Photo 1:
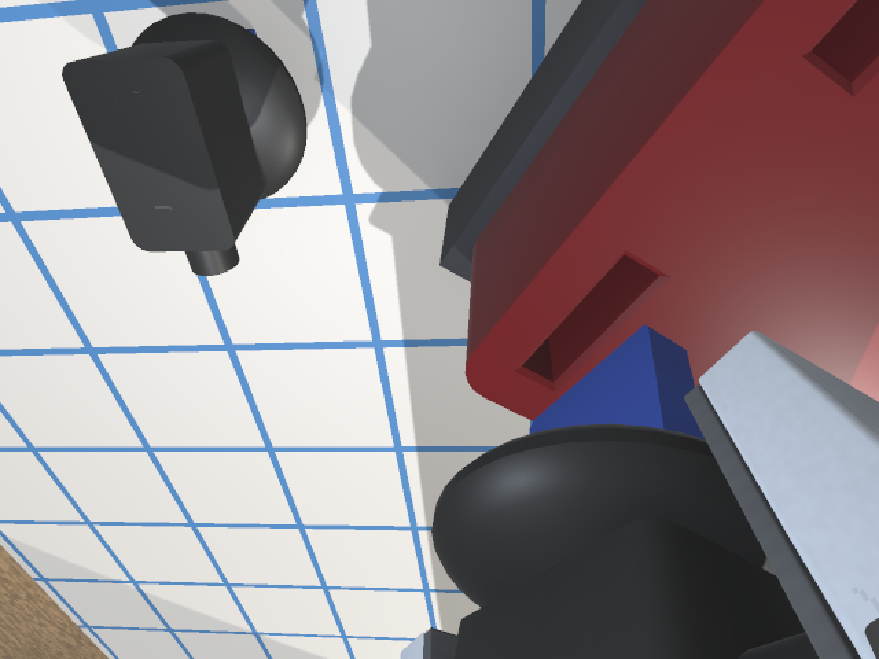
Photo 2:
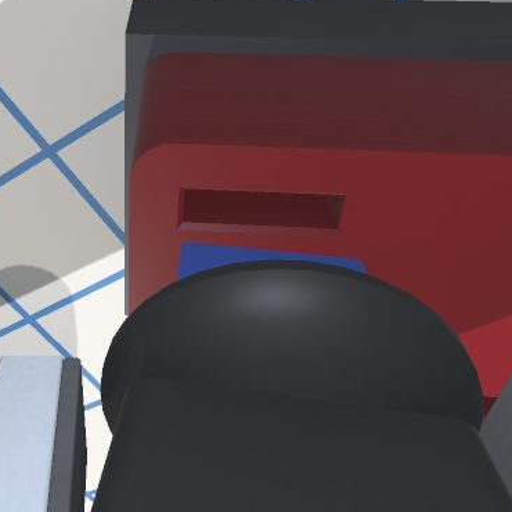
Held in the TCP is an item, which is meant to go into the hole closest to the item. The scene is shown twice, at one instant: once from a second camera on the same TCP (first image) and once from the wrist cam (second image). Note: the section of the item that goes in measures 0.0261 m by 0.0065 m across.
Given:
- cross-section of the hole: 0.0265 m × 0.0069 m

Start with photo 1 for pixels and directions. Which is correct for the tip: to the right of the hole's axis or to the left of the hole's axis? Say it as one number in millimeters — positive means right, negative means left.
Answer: +0.3
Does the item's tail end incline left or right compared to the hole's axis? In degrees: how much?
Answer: 6° left
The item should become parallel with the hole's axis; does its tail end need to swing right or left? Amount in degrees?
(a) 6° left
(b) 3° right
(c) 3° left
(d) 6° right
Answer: d
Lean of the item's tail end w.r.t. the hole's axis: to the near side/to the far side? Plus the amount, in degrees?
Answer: 1° to the far side
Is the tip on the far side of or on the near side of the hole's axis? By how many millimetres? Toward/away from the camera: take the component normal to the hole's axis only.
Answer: 1.5 mm to the far side
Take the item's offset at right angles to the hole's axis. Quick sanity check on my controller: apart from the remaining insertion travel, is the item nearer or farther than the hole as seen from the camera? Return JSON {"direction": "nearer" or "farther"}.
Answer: {"direction": "farther"}
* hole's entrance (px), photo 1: (586, 327)
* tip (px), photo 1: (600, 386)
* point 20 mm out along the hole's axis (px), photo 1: (605, 416)
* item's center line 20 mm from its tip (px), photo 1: (606, 504)
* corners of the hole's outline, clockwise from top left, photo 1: (625, 257), (661, 279), (554, 386), (521, 369)
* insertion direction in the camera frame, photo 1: [0.08, -0.60, 0.79]
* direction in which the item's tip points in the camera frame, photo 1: [0.18, -0.63, 0.75]
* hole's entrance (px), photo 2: (263, 212)
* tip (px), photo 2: (267, 267)
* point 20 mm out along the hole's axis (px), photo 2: (281, 295)
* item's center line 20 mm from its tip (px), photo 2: (275, 366)
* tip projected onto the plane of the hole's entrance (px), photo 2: (257, 218)
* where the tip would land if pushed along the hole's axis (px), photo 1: (589, 334)
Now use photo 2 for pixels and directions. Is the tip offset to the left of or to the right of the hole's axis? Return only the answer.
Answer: left
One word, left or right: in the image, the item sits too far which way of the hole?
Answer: left
